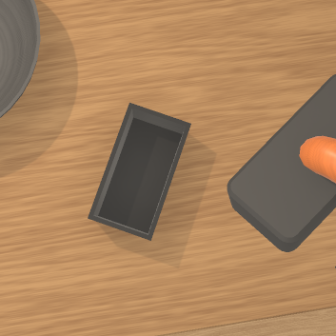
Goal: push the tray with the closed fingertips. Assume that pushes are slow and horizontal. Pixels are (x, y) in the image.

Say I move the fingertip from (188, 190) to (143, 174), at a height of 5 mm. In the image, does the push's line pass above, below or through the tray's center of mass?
Through it

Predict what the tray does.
It slides along with almost no turn.
